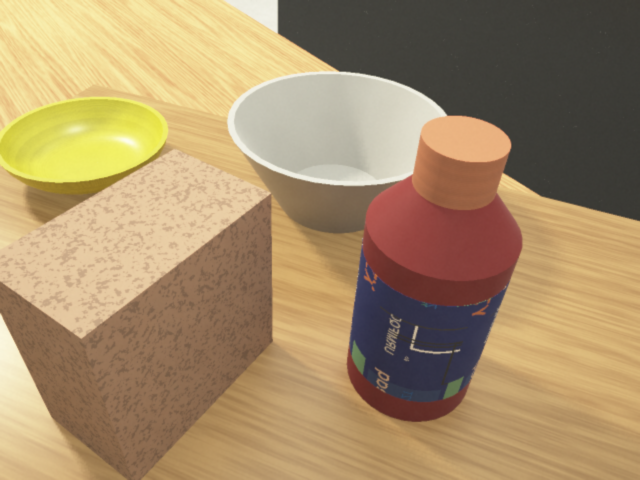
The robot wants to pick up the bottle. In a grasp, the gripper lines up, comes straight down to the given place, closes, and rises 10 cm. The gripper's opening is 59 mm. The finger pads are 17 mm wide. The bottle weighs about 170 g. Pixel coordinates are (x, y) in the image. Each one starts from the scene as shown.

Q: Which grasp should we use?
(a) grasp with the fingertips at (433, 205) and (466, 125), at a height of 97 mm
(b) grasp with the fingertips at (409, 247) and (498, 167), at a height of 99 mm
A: (b)
